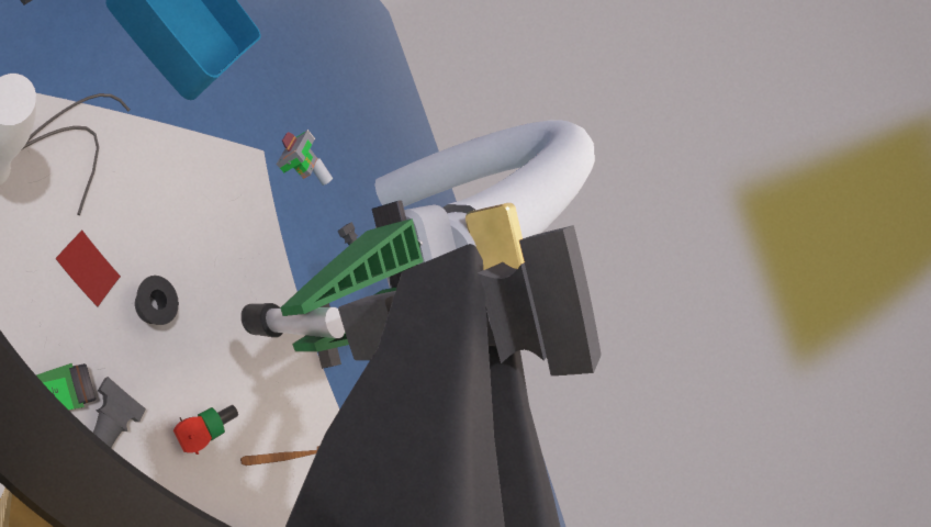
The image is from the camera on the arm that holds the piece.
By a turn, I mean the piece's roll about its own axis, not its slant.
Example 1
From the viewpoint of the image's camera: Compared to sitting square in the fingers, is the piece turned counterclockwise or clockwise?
Clockwise
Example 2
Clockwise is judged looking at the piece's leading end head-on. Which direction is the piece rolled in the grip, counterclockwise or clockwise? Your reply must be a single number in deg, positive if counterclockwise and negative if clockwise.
30
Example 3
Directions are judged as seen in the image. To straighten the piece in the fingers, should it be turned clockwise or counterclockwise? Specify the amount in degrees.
Counterclockwise, 30°
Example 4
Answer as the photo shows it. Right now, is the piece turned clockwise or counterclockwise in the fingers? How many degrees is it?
Clockwise, 30°
